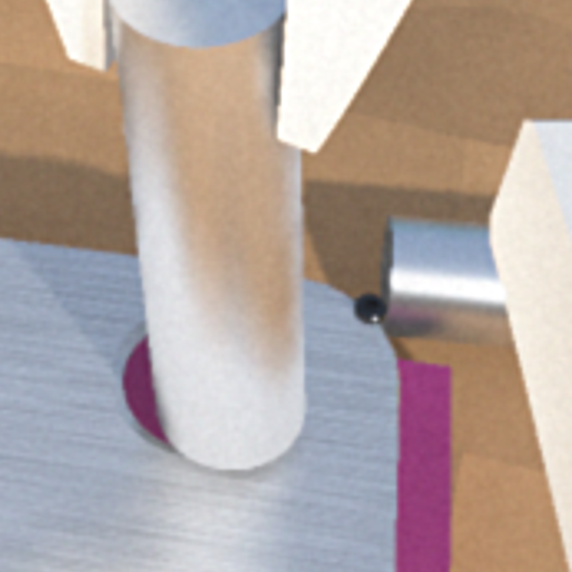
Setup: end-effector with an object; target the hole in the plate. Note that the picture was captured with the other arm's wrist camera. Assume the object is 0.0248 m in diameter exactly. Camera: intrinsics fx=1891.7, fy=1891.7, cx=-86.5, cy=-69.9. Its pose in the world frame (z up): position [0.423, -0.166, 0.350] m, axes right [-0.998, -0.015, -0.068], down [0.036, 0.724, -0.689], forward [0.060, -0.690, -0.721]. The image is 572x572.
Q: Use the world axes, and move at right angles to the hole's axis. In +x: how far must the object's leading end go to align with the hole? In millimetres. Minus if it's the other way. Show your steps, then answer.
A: Move right ≈ -6.1 mm, along [-0.99, 0.17, 0.00]
Move away from the camera ≈ 4.4 mm, along [-0.17, -0.99, 0.00]
x: -6.1 × -0.99 + 4.4 × -0.17 = 5.3 mm
Final answer: 5.3

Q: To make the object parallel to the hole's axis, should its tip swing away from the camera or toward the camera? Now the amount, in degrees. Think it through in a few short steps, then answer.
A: Tip at (230, 404)
50 mm back along its center line: (218, 223)
If it were straight, that would be at (248, 234)
The difference has a component of 8.5 px away from the camera
At about 5.52 px/mm, that's 8.5 / 5.52 = 1.5 mm
Its top leans asin(1.5 / 50) = 2° that way, so its tip points toward the camera
Final answer: Away, 2°

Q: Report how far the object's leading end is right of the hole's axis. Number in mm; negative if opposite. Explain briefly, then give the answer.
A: Tip at (230, 404), hole at (195, 380)
Gap along the axis ≈ 1.3 mm
Pushed straight in, it lands at (230, 408)
Its miss has a component of 36.6 px right
Scale that way ≈ 5.98 px/mm
Offset = 36.6 / 5.98 = 6.1 mm
Final answer: 6.1

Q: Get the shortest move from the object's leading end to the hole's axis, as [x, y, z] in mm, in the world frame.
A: [5.3, -5.4, 0.0]

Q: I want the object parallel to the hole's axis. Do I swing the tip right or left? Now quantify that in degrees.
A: Left, 5°

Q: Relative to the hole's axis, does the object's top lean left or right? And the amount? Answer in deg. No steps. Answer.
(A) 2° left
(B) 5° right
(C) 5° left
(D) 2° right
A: C

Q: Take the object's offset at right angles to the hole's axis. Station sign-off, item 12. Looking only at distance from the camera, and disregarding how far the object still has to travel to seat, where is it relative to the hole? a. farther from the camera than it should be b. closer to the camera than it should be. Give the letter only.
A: b

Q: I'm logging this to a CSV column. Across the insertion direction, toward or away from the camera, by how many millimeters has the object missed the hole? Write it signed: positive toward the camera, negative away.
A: 4.4

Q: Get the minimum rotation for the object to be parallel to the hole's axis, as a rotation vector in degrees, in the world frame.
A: [-3, -5, 0]
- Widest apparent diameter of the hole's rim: 148 px
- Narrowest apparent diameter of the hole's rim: 128 px
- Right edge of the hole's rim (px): (269, 389)
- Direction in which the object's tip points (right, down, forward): [0.15, 0.72, 0.68]
